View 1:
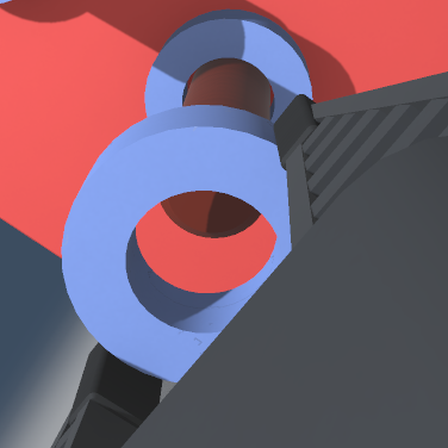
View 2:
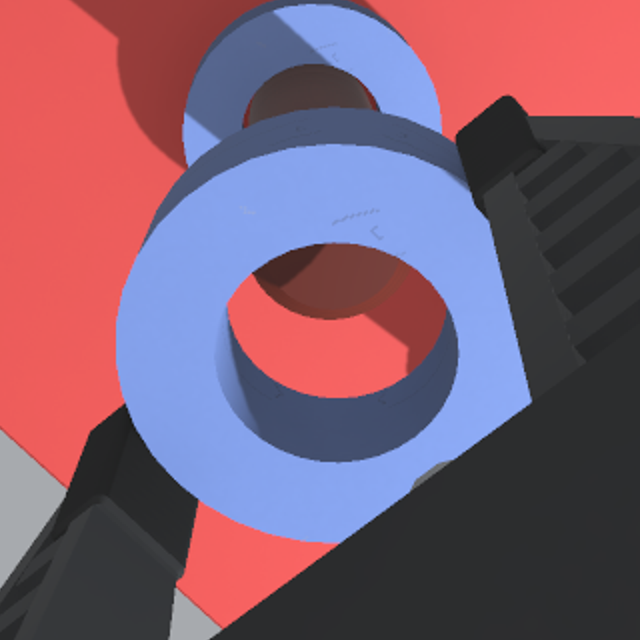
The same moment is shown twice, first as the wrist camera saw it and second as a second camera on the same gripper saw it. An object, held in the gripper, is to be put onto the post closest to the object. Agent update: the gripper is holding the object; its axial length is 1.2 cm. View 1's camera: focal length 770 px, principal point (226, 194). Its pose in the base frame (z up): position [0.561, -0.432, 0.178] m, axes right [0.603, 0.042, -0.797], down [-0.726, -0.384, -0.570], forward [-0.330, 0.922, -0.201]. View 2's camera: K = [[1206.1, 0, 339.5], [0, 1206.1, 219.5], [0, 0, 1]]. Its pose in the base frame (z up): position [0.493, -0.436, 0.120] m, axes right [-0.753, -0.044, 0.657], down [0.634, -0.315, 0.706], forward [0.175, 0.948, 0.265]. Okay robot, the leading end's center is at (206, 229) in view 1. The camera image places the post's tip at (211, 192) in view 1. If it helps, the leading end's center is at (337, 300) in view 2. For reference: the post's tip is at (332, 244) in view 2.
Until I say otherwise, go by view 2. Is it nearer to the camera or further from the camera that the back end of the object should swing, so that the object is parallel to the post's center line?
Nearer

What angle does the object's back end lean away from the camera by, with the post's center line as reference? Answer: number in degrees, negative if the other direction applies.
2
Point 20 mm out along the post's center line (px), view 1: (201, 249)
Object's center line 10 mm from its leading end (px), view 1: (204, 258)
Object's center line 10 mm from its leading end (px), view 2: (336, 347)
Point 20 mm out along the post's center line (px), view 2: (345, 315)
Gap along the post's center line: 14.9 mm
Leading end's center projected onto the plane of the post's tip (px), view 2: (328, 249)
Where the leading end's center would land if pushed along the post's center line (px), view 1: (213, 189)

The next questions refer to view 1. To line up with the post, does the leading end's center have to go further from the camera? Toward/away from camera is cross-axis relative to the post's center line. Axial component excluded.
Yes

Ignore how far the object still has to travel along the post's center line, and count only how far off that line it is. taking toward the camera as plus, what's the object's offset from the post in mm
+0.6 mm
